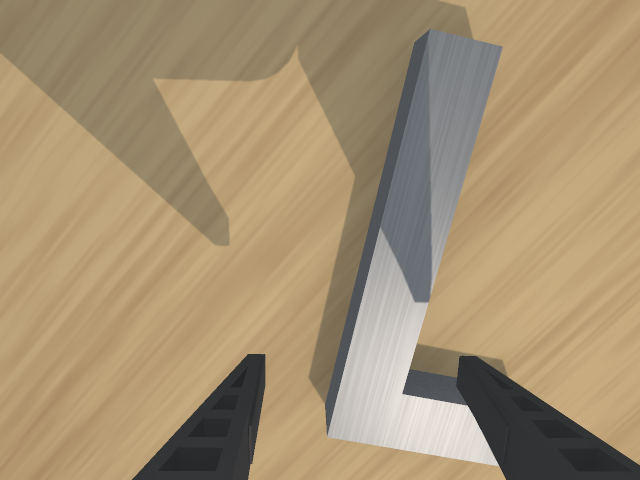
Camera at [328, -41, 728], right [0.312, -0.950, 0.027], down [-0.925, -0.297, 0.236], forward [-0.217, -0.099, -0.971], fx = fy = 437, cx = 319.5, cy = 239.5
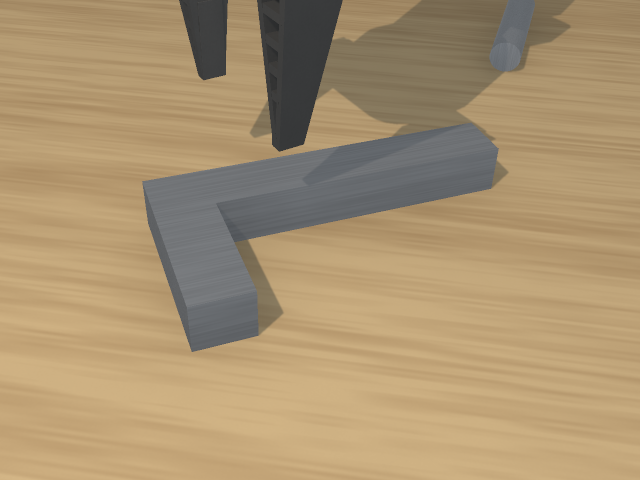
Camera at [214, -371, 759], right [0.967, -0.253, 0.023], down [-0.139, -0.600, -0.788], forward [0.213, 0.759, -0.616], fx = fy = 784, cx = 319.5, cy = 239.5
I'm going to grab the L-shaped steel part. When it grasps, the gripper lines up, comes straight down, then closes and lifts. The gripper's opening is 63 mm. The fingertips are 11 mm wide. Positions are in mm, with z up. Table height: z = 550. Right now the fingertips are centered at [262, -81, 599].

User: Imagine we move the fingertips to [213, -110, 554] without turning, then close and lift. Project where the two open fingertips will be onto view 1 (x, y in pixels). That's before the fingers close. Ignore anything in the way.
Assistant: [306, 427] and [443, 428]

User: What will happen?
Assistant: A finger hits the L-shaped steel part on the way in.

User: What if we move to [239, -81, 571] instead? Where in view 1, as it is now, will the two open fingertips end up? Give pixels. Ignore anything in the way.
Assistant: [255, 383] and [412, 384]

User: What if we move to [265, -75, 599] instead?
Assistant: [251, 356] and [445, 357]

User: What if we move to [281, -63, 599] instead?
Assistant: [229, 302] and [430, 304]
